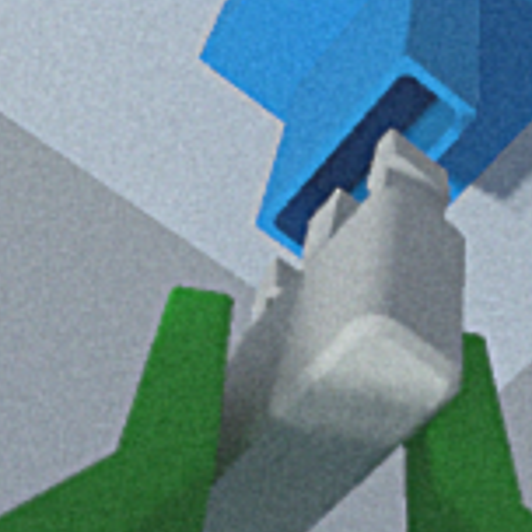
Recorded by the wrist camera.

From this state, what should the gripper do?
It's lined up and straight, so guide it straight in.

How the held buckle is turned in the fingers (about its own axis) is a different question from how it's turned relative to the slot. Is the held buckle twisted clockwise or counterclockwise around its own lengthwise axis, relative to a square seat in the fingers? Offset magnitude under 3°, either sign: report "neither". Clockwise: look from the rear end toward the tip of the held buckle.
clockwise

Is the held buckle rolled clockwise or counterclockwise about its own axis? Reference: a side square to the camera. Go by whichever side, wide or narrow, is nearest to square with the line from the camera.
clockwise

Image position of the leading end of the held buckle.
(354, 222)

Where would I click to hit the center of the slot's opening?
(362, 171)

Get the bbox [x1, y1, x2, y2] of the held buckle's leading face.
[264, 128, 449, 309]

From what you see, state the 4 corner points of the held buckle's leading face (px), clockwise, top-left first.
(391, 128), (449, 173), (319, 309), (264, 270)

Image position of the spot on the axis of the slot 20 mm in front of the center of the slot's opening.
(346, 259)

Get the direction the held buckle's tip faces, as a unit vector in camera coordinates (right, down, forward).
[0.03, -0.59, 0.80]

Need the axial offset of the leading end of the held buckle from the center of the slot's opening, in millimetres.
12.5

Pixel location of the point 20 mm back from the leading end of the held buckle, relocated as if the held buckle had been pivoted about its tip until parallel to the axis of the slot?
(336, 325)

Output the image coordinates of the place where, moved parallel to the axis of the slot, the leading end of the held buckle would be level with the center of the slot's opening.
(363, 169)
